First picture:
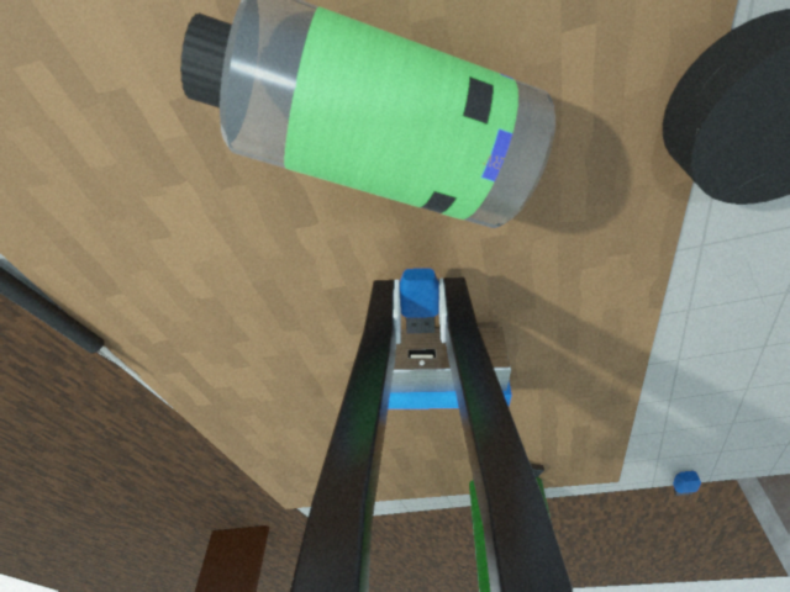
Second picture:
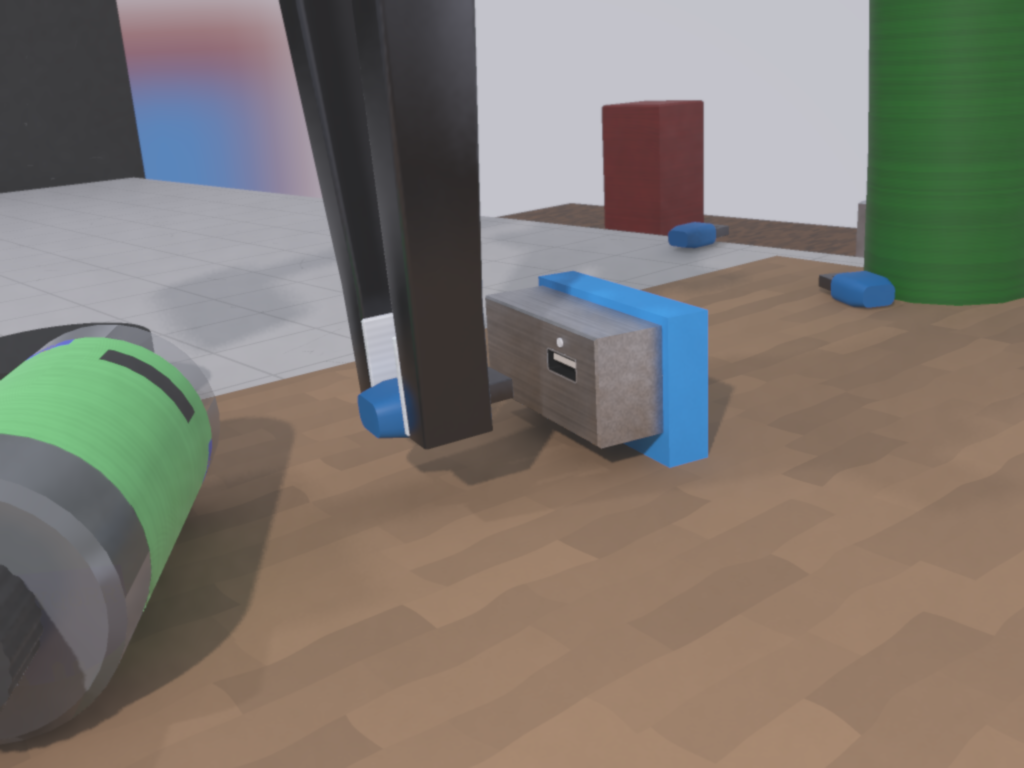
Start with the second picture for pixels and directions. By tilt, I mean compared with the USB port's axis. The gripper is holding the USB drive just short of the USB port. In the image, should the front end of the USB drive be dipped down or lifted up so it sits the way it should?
down

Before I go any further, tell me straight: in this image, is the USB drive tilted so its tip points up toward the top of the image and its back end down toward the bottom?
Yes

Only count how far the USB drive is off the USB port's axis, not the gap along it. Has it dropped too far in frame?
Yes
